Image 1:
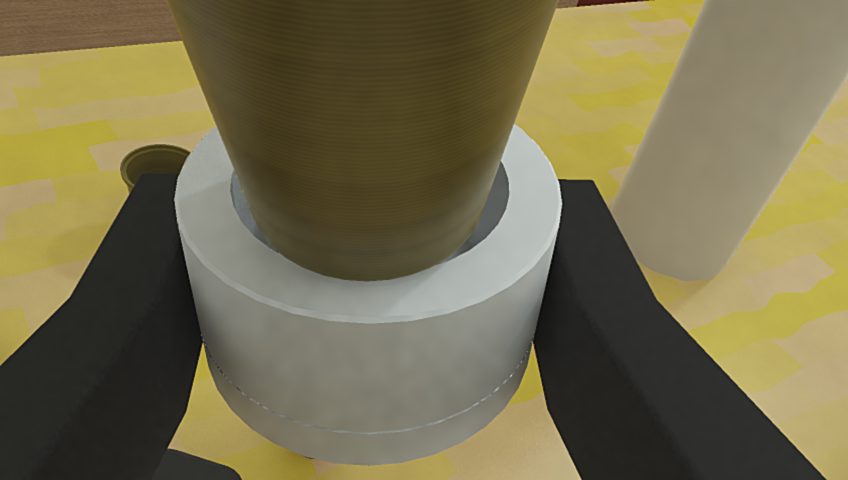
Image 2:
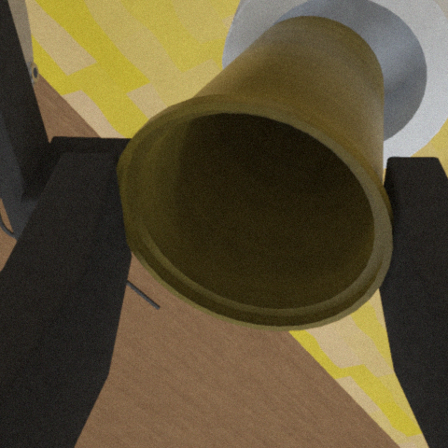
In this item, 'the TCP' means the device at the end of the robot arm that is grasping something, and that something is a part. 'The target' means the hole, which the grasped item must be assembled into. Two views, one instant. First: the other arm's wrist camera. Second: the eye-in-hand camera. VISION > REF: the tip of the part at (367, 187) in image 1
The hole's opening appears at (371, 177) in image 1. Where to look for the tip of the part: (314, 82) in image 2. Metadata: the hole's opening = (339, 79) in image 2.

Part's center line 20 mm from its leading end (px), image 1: (365, 20)
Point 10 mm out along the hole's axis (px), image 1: (372, 97)
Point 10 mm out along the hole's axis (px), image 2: (337, 109)
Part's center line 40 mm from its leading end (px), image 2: (250, 226)
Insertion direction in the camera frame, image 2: [0.07, -0.63, 0.77]
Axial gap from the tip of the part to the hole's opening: 2 mm
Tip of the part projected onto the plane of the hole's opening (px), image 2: (315, 77)
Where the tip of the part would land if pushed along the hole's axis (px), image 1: (367, 202)
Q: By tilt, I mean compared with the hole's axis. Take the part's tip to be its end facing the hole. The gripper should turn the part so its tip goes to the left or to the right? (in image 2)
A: So the tip goes to the left.
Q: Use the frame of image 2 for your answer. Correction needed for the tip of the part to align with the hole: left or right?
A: Right
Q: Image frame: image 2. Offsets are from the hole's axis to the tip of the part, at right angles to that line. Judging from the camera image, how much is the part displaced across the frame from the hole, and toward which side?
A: 4 mm toward the left
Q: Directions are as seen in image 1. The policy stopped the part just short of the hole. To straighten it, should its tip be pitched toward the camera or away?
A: Its tip should be pitched toward the camera.
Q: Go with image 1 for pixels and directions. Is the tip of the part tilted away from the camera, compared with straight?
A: Yes
